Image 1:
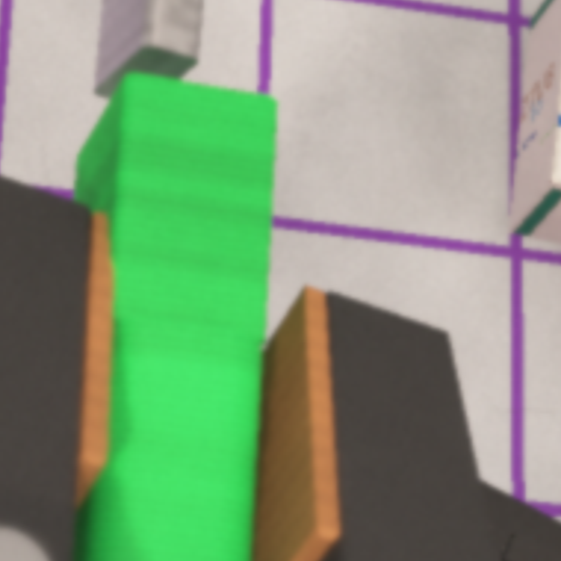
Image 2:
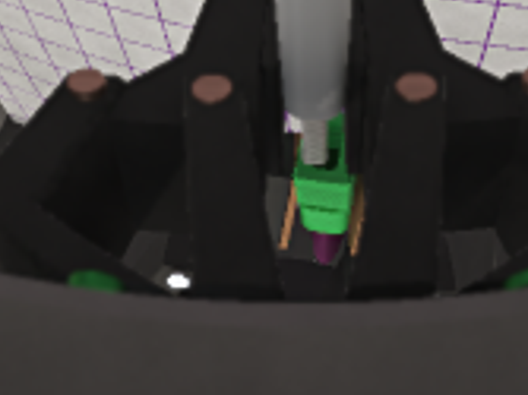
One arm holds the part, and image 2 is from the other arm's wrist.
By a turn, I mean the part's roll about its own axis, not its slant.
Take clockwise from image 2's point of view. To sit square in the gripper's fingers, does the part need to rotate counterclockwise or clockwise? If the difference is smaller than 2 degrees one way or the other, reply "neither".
counterclockwise

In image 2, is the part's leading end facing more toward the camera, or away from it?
toward

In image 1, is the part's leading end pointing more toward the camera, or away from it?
away
